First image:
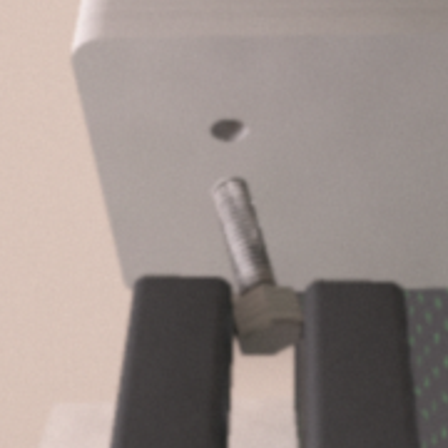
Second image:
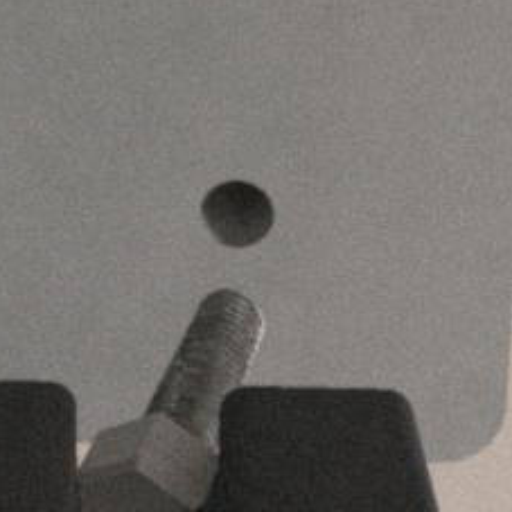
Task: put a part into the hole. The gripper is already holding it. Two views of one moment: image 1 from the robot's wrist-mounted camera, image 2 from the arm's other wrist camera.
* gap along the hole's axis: 11.5 mm
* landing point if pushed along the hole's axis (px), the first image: x=229, y=121
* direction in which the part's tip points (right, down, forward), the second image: [0.33, -0.29, 0.90]
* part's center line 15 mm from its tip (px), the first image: x=256, y=284
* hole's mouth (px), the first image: x=228, y=130
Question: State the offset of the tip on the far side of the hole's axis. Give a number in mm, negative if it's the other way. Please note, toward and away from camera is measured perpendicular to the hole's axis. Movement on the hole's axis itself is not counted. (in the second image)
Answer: 2.2
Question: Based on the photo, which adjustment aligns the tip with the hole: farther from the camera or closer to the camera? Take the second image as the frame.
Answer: closer
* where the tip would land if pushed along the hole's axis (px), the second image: x=233, y=241
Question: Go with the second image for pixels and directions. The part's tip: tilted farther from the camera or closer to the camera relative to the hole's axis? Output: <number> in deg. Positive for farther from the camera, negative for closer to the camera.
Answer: -3
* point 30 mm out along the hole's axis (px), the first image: x=227, y=326
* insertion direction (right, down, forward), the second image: [0.10, -0.26, 0.96]
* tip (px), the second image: x=231, y=318
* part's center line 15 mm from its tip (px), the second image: x=172, y=447
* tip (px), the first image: x=229, y=187
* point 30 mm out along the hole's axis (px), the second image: x=232, y=446
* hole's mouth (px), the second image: x=236, y=214
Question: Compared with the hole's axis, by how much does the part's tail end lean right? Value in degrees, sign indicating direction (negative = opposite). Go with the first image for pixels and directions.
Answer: 13
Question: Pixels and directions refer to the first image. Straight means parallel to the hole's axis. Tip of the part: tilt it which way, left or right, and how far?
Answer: 13° to the right
